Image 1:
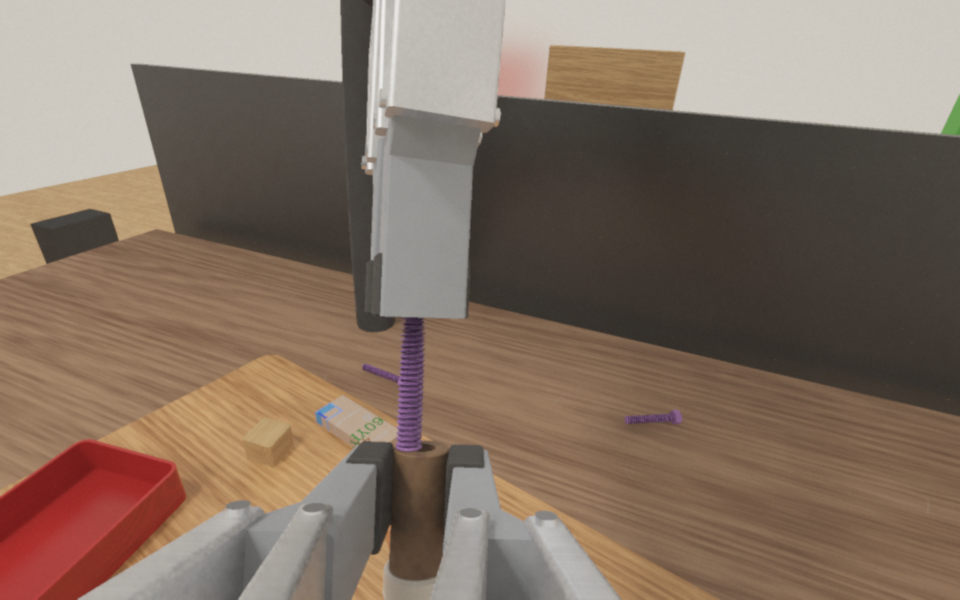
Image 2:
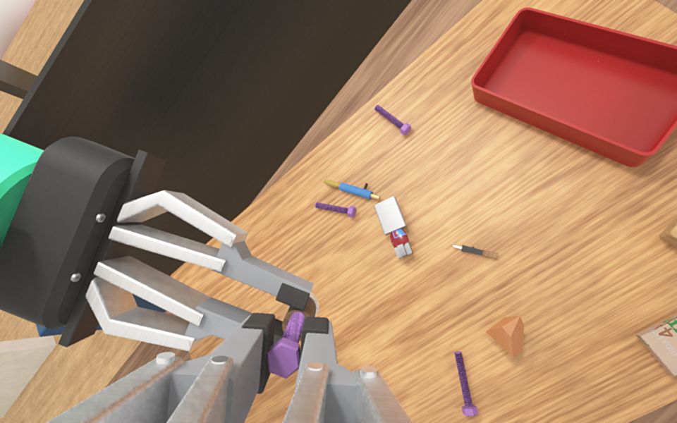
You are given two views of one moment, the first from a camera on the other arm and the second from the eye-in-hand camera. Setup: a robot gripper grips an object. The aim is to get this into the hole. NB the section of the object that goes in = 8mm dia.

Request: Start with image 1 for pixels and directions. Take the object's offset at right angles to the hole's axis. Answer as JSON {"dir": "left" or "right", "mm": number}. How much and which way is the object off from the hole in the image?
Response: {"dir": "left", "mm": 4}
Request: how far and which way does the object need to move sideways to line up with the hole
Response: 4 mm right
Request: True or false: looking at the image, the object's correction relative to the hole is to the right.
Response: True
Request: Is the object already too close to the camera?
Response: Yes
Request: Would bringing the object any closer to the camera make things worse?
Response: Yes
